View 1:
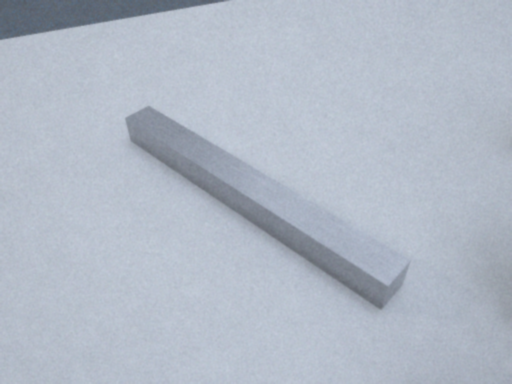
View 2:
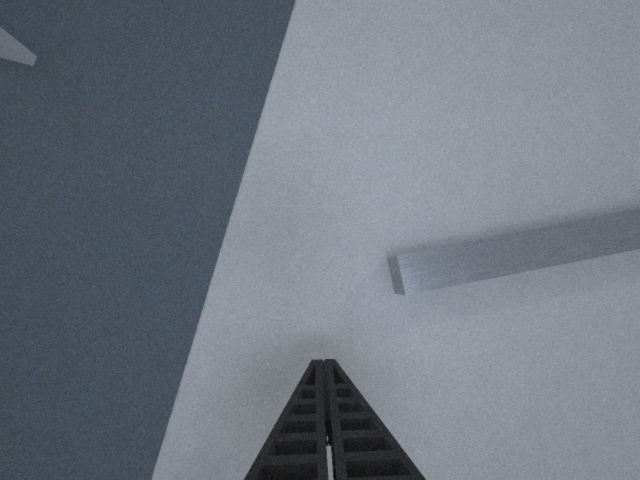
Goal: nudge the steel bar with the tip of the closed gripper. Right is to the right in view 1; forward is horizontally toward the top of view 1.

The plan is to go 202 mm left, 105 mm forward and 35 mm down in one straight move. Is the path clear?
No
